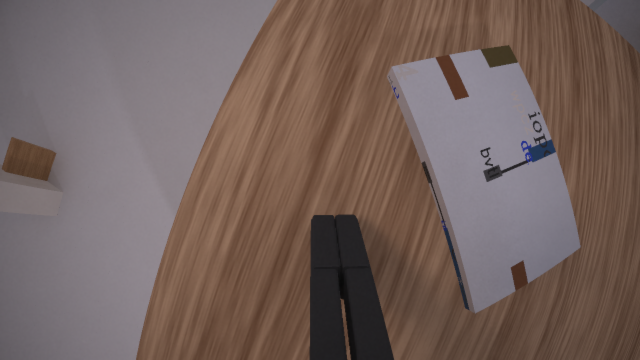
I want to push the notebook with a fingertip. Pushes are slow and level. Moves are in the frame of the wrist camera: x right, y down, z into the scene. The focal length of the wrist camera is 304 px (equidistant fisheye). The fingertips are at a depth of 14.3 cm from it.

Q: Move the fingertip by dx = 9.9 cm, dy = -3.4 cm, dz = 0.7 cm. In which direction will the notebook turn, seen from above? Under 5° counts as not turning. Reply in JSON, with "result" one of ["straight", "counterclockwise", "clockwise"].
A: {"result": "straight"}

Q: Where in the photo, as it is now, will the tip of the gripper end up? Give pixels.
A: (506, 161)
